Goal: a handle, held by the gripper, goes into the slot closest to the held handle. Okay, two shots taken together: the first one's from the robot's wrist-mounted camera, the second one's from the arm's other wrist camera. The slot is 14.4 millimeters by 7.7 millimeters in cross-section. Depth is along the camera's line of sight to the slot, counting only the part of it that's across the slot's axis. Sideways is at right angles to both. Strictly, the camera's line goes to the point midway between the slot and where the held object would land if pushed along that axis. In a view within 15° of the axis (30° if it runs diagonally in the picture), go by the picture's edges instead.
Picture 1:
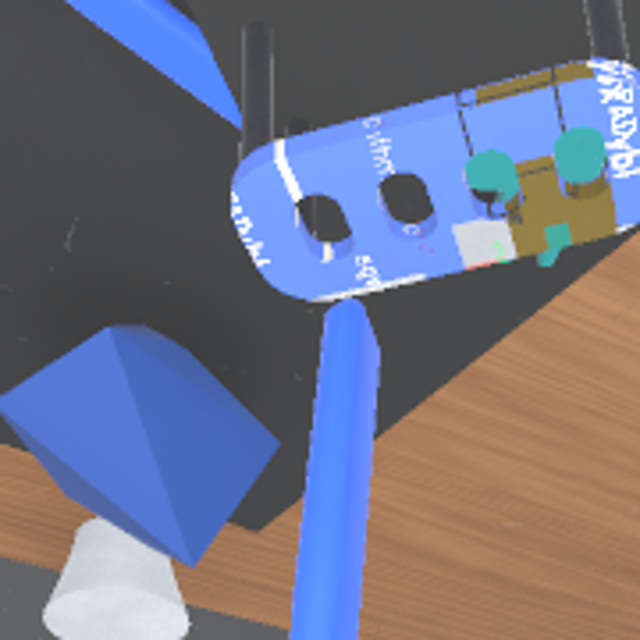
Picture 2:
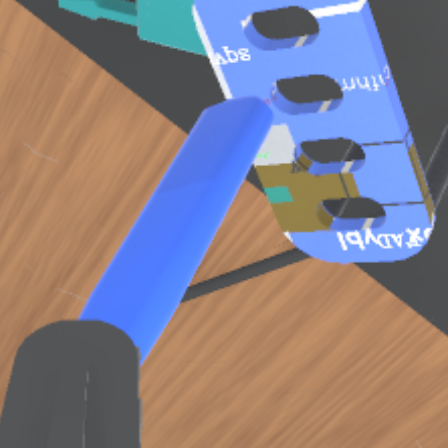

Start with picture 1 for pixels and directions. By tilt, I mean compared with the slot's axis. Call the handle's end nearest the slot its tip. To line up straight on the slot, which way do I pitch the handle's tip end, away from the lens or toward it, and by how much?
Toward the lens, 6.1°

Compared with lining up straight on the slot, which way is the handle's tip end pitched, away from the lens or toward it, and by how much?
Away from the lens, 6.1°

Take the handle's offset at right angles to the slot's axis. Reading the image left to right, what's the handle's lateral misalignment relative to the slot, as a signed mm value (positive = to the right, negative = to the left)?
+4.3 mm

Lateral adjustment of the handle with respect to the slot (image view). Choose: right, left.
Left

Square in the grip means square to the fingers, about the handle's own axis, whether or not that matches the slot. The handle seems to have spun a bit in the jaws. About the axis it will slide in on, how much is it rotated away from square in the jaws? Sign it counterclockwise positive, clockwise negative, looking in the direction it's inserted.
21.2°

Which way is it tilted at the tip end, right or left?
right

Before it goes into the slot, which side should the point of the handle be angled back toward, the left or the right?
It should be angled back toward the left.

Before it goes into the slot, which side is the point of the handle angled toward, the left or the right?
It's angled toward the right.
